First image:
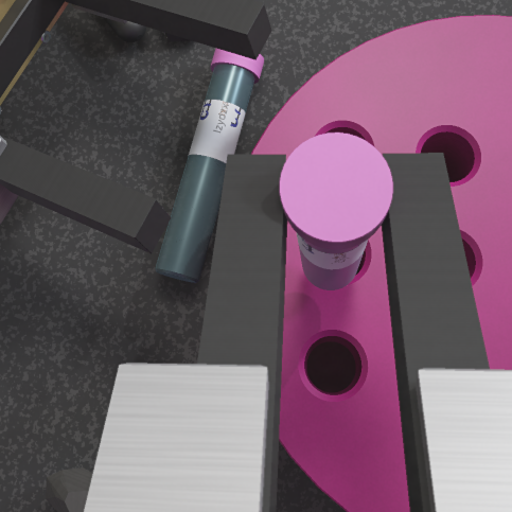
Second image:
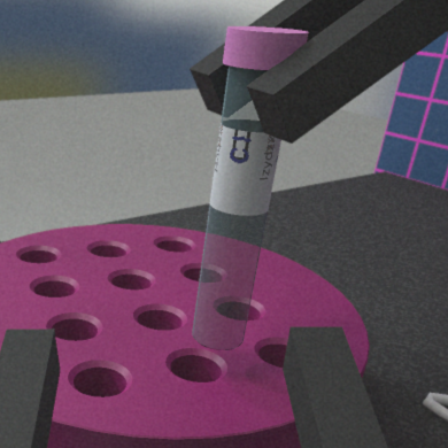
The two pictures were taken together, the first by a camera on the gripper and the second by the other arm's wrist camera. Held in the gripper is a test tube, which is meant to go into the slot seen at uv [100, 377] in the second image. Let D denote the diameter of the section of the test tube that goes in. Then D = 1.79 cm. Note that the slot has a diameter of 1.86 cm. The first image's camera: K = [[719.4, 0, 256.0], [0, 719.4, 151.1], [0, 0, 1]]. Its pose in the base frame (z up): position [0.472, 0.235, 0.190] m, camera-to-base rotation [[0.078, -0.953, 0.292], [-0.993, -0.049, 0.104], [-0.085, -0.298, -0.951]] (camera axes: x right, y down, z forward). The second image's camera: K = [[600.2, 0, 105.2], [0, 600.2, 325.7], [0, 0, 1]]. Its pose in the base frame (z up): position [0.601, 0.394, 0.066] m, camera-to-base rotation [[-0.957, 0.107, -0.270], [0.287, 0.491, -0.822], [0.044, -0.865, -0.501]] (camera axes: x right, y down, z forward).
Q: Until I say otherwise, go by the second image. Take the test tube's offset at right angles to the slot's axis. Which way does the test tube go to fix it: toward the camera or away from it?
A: Toward the camera, 14.8 mm.
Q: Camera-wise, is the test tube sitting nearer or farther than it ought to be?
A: farther
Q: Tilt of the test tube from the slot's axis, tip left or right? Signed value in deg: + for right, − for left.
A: 0
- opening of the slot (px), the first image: [342, 150]
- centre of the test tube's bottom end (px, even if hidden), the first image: [329, 262]
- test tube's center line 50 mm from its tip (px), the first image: [332, 233]
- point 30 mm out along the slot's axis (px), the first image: [345, 121]
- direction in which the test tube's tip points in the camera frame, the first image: [0.09, 0.30, 0.95]
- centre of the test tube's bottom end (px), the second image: [217, 338]
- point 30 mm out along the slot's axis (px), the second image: [103, 300]
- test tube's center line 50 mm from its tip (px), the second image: [239, 200]
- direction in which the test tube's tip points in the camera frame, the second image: [-0.05, 0.86, 0.50]
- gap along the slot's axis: 12.0 mm
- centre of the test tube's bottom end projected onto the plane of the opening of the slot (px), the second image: [212, 366]
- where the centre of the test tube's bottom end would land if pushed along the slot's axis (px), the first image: [329, 268]
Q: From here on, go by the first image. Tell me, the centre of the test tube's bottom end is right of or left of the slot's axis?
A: left
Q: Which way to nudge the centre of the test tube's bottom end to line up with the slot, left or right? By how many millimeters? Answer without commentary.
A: right, 5.9 mm
